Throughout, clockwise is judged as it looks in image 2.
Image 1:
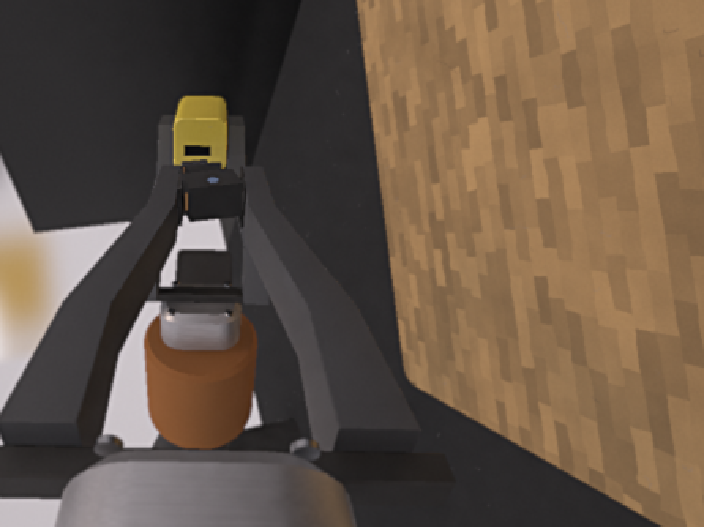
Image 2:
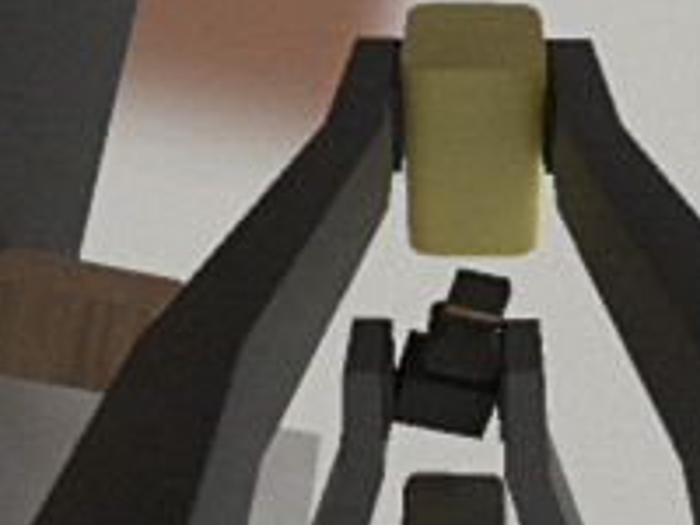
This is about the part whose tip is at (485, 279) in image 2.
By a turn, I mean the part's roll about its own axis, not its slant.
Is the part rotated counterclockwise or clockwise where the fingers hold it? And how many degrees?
0°
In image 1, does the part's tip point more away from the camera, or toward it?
away
